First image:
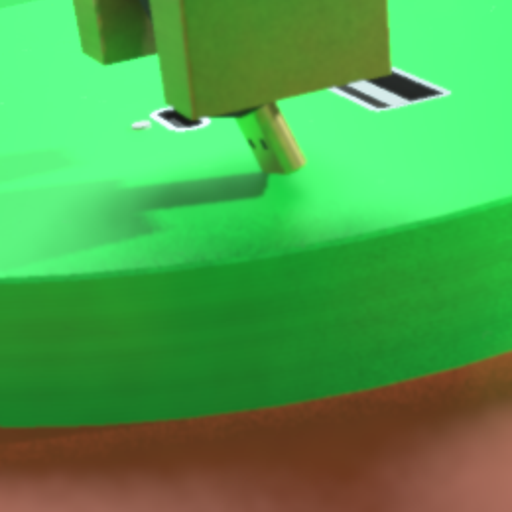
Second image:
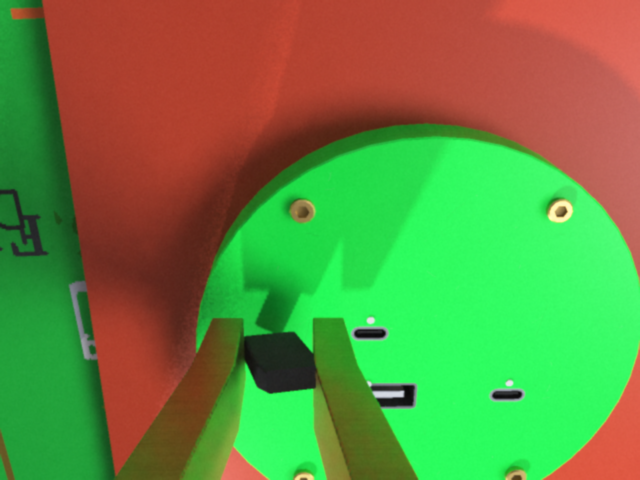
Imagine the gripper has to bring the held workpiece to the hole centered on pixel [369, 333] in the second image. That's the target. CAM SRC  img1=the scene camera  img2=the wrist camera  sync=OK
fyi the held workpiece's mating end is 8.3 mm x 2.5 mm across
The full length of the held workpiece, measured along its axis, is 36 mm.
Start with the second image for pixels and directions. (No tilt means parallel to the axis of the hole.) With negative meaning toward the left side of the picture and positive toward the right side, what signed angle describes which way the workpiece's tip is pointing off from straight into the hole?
-13.2°
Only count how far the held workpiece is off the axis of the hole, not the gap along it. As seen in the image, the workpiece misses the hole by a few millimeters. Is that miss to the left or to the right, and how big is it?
To the left, 28 mm
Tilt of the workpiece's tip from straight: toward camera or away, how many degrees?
Away, 16.8°
